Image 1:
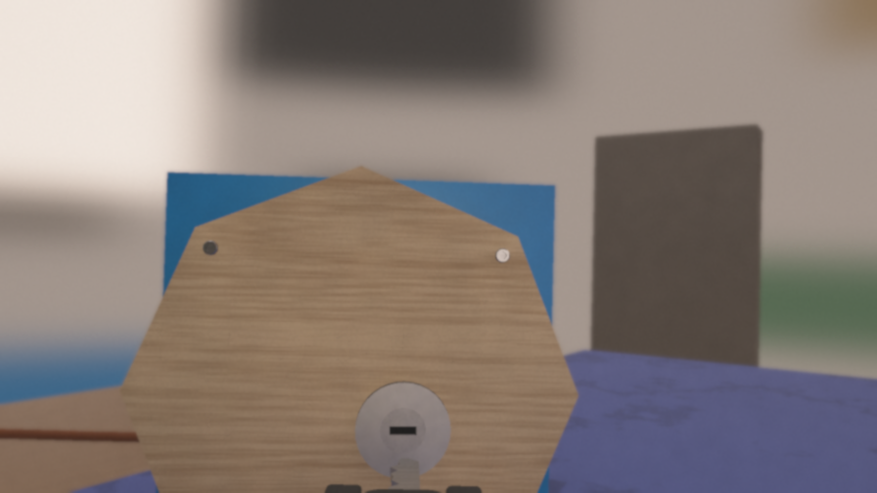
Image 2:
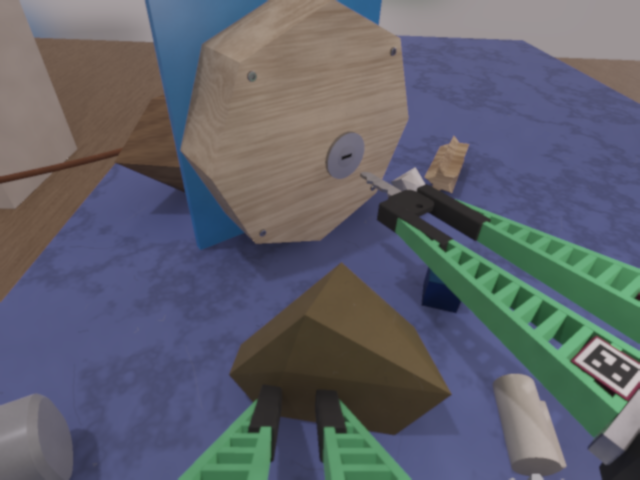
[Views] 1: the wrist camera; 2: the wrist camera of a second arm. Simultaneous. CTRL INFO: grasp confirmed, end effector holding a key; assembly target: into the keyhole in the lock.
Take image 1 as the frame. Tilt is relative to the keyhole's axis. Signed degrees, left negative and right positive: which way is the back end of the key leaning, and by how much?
-2°
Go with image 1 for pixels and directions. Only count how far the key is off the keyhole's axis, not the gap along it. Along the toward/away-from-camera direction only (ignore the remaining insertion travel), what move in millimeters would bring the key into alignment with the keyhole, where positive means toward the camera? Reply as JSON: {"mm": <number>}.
{"mm": 5.4}
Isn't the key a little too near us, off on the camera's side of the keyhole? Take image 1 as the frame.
No
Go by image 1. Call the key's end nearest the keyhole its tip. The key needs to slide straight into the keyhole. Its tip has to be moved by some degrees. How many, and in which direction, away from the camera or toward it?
2 degrees, toward the camera.
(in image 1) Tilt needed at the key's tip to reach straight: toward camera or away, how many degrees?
Toward, 2°
